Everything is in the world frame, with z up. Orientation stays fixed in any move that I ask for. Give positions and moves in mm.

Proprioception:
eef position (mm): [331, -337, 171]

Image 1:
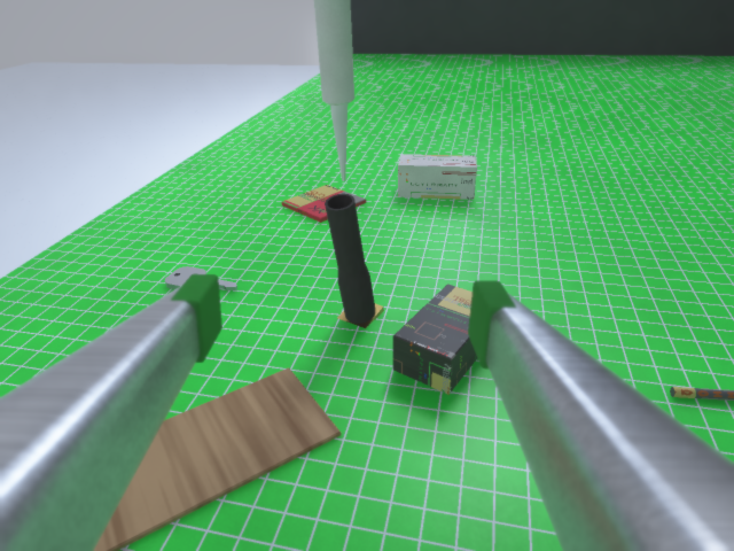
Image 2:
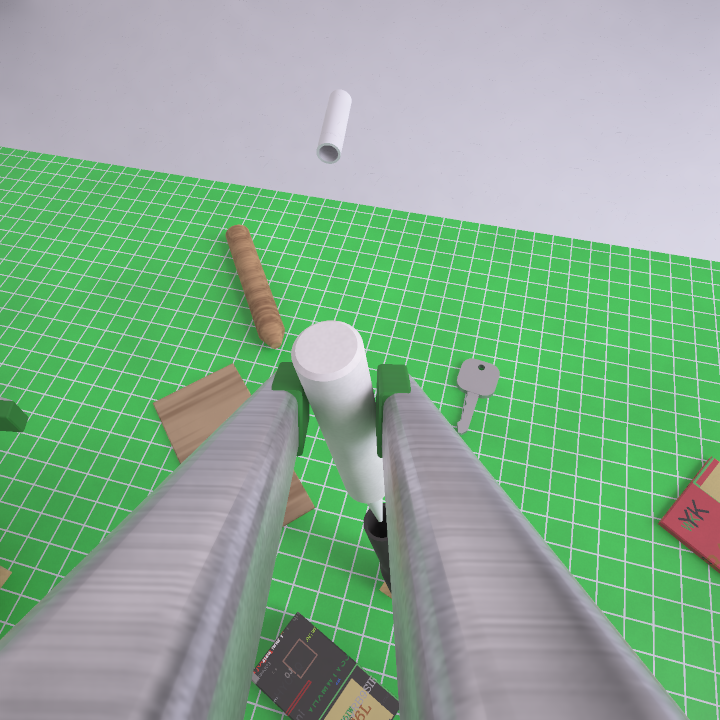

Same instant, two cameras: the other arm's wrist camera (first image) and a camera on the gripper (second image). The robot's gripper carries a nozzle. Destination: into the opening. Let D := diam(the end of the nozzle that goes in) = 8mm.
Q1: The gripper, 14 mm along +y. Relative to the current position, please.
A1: [0, 14, 0]
